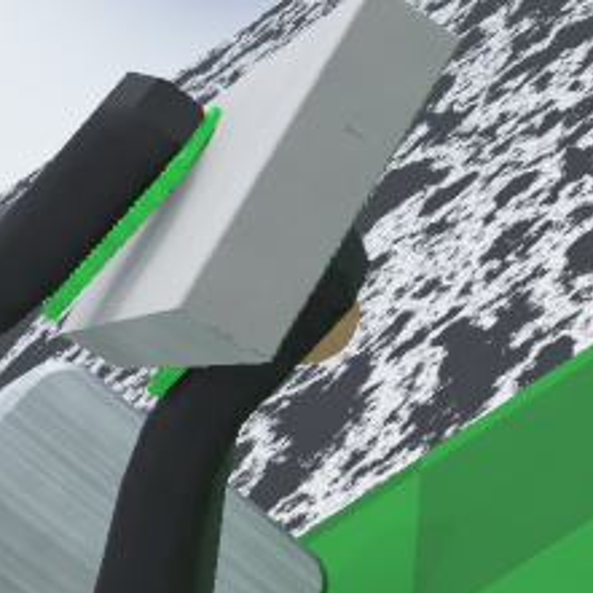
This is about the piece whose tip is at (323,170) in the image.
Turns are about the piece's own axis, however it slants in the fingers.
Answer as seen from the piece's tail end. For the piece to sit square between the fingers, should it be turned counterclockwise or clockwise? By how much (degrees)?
8° counterclockwise
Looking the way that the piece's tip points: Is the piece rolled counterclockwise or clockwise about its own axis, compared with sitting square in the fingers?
clockwise
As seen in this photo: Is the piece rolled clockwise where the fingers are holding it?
no
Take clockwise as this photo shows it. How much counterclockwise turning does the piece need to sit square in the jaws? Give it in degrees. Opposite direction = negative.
-8
